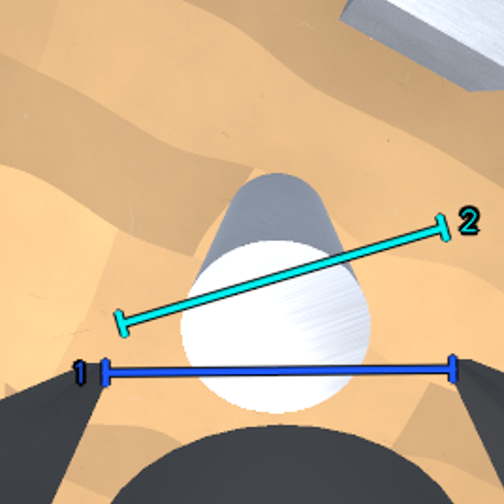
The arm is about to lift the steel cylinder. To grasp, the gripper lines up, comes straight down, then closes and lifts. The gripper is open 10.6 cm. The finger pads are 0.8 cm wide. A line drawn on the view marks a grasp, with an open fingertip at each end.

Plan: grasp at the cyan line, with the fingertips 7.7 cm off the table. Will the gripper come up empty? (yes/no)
no
